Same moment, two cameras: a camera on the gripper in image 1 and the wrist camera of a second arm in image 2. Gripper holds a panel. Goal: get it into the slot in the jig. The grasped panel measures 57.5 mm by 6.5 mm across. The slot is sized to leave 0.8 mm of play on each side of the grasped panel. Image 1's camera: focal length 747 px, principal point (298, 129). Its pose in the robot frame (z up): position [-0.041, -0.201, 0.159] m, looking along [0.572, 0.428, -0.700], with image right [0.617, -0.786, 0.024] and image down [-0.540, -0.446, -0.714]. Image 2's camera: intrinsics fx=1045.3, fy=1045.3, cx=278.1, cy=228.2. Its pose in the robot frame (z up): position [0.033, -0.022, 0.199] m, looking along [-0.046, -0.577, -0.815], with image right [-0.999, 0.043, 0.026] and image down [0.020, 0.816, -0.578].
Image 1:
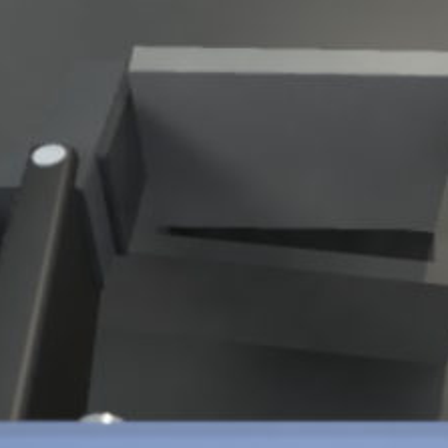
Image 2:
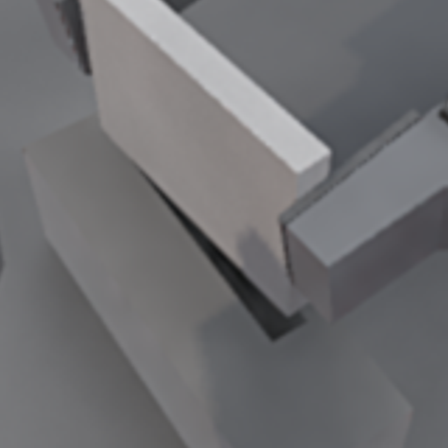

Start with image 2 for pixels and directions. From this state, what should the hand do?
Turn the panel 6° clockwise, as seen from its back end. Then guide it straight in.
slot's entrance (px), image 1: (296, 233)
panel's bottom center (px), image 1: (295, 216)
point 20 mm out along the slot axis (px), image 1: (298, 169)
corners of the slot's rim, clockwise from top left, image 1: (164, 205), (434, 232), (435, 262), (155, 234)
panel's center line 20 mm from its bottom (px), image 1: (297, 149)
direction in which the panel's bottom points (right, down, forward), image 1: [-0.02, 0.71, 0.70]
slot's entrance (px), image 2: (204, 223)
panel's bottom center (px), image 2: (202, 208)
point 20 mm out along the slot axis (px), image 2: (201, 158)
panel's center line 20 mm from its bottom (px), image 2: (199, 141)
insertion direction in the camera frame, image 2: [-0.03, 0.58, 0.82]
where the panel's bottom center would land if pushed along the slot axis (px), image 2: (203, 224)
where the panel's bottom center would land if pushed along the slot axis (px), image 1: (295, 231)
